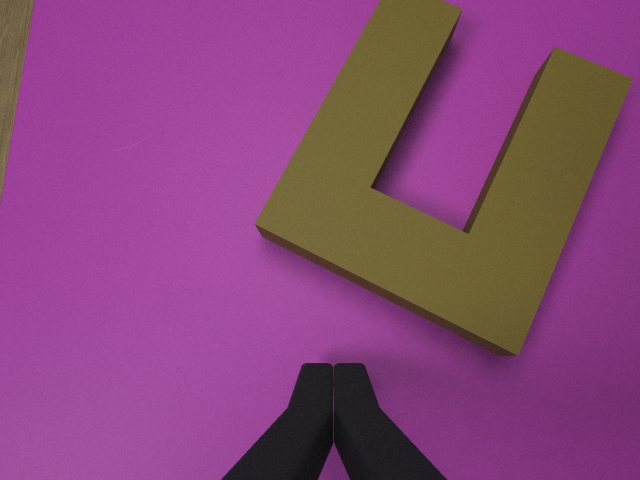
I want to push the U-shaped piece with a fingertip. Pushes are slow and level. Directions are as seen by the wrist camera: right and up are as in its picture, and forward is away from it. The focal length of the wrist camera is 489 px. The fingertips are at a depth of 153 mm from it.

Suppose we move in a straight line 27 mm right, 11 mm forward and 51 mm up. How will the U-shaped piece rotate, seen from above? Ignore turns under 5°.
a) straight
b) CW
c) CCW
a

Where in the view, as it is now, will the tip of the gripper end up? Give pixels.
(411, 221)

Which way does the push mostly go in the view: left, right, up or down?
up

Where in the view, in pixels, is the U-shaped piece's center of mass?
(436, 172)
